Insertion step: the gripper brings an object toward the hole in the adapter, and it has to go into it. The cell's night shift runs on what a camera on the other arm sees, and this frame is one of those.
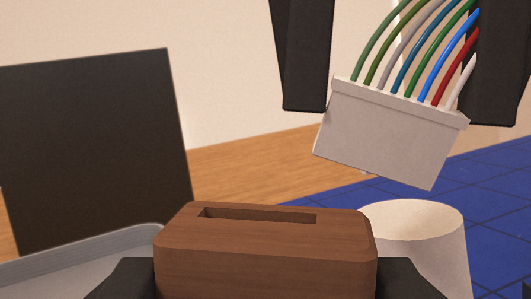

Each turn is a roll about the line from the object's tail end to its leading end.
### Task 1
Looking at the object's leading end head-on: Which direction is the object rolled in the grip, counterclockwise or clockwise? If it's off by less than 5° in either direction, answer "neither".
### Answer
neither
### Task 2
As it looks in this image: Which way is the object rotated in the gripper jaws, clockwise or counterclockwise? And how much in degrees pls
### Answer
2° clockwise
